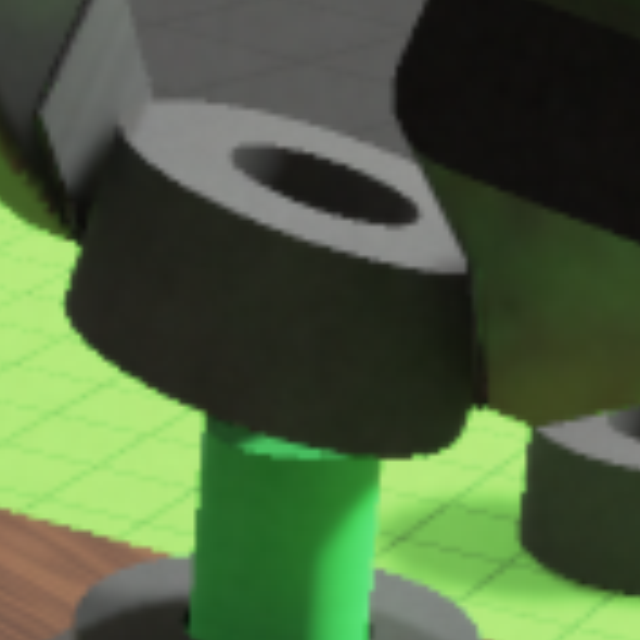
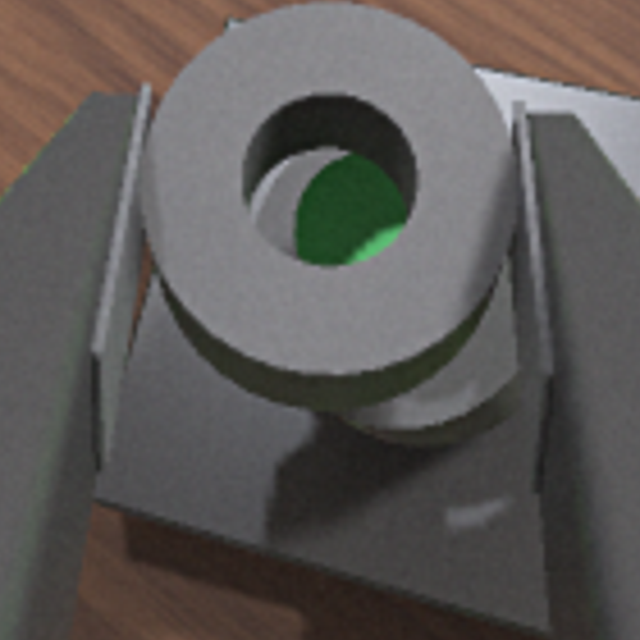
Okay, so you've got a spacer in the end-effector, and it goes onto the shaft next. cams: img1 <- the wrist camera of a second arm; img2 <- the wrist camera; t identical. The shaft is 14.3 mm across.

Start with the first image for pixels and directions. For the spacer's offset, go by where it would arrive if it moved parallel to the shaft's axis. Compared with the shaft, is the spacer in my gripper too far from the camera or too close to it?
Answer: It's too close to the camera.
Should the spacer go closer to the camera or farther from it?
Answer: Farther
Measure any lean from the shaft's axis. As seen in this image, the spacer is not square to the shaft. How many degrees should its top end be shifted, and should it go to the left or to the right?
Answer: 14 degrees, to the left
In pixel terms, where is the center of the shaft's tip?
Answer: (293, 426)
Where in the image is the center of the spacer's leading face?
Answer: (262, 366)
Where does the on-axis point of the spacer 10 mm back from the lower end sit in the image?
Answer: (303, 246)
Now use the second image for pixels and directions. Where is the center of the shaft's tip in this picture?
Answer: (365, 224)
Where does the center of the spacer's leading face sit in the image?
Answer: (327, 228)
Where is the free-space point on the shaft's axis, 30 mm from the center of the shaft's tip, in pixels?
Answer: (289, 141)
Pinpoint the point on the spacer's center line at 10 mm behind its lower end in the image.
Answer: (328, 195)
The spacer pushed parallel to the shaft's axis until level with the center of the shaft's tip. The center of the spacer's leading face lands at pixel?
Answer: (339, 240)
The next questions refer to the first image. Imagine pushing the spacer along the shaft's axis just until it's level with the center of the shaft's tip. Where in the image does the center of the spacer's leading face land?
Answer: (257, 427)
